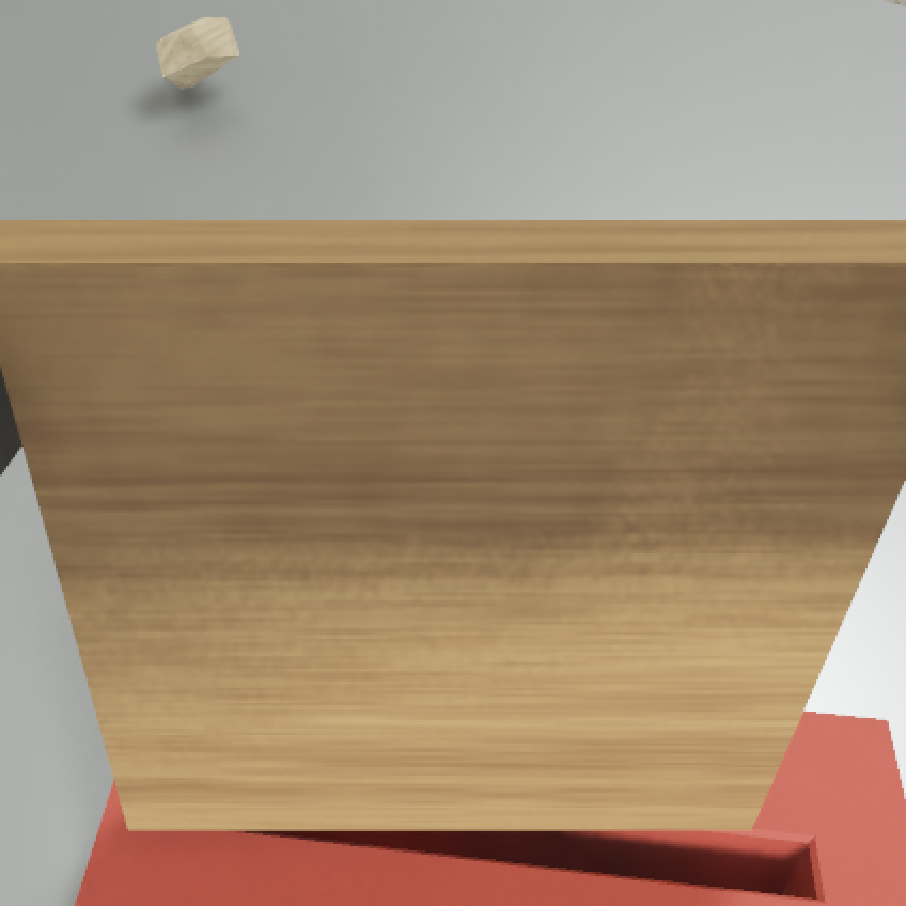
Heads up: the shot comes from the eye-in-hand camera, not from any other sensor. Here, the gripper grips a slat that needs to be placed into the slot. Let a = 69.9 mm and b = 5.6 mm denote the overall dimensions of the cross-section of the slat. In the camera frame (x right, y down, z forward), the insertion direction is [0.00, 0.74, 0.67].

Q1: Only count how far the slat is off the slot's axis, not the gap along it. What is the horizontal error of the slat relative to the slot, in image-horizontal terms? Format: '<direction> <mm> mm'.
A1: left 7 mm
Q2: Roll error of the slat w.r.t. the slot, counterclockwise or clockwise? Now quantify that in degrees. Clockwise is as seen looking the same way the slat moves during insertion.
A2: Counterclockwise, 7 degrees
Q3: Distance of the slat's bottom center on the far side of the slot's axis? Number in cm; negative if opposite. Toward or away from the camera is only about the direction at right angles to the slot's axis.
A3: 0.0
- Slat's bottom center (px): [438, 807]
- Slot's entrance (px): [495, 830]
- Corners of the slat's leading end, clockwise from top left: [135, 785], [739, 785], [751, 830], [128, 830]
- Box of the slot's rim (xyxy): [185, 768, 818, 897]
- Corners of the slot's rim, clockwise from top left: [198, 768], [809, 840], [818, 897], [185, 820]
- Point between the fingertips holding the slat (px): [467, 368]
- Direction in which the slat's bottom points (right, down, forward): [0.00, 0.74, 0.67]
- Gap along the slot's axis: 0.2 cm
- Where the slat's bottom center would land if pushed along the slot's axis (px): [437, 818]
